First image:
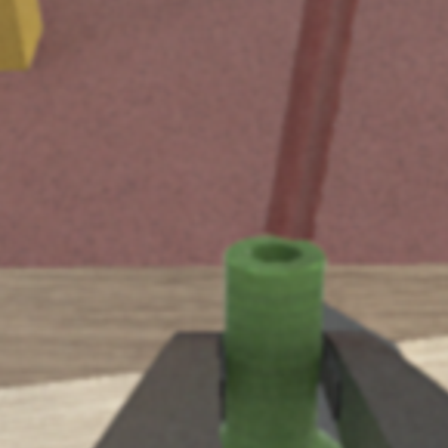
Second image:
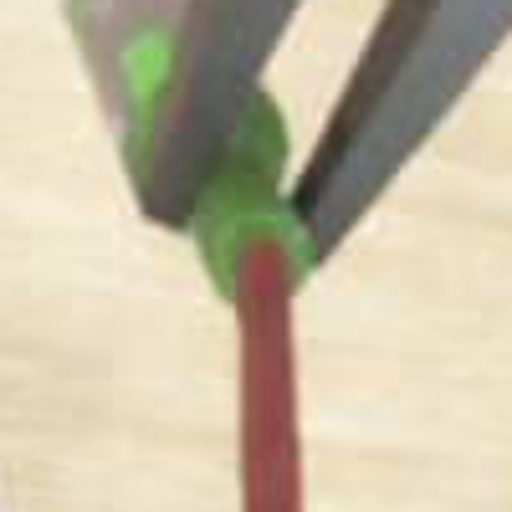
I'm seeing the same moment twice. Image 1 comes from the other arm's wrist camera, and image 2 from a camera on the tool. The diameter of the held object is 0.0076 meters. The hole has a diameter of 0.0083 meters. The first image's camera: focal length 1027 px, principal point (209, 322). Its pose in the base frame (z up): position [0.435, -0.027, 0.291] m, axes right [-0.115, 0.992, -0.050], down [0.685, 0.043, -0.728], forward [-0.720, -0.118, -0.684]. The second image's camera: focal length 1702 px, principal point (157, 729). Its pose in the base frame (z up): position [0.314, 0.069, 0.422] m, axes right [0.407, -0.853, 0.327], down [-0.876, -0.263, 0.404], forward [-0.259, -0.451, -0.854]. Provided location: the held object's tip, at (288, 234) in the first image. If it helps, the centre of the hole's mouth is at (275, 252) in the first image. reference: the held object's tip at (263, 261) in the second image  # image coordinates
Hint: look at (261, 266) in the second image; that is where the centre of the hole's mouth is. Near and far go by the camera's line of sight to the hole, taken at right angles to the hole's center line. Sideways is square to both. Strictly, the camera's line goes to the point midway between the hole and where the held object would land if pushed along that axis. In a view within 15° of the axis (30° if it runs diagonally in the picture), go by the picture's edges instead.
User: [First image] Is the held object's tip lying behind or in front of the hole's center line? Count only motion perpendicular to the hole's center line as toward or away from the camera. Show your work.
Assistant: The first image: tip at (288, 234), hole at (275, 252)
The second image: tip at (263, 261), hole at (261, 266)
Let g be the gap along the axis, d the offset away from the first image's camera, and s the offset to the right in the first image
s ≈ 1.9 mm
In the first image it looks 2.7 mm out along the axis: 0.93 g + 0.37 d = 2.7
In the second image it looks 0.5 mm across the axis (right is positive): -0.8 d - 0.61 s = 0.5
Solving: g = 3.7 mm, d = -2.1 mm
=> In front
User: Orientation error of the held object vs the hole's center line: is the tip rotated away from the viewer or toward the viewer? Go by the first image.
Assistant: Toward
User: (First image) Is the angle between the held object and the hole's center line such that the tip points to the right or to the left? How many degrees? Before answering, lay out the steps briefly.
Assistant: Tip at (288, 234)
30 mm back along its center line: (327, 25)
If it were straight, that would be at (296, 25)
The difference has a component of 31.7 px to the right
At about 7.34 px/mm, that's 31.7 / 7.34 = 4.3 mm
Its back end leans asin(4.3 / 30) = 8° that way, so its tip points to the left
=> 8 degrees left
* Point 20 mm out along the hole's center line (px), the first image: (279, 121)
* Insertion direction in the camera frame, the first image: [0.00, 0.90, 0.43]
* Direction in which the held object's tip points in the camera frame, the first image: [-0.15, 0.94, 0.29]
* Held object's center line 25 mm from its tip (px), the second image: (266, 361)
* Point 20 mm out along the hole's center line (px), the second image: (294, 334)
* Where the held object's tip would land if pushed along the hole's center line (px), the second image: (257, 249)
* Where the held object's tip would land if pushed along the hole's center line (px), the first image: (287, 258)
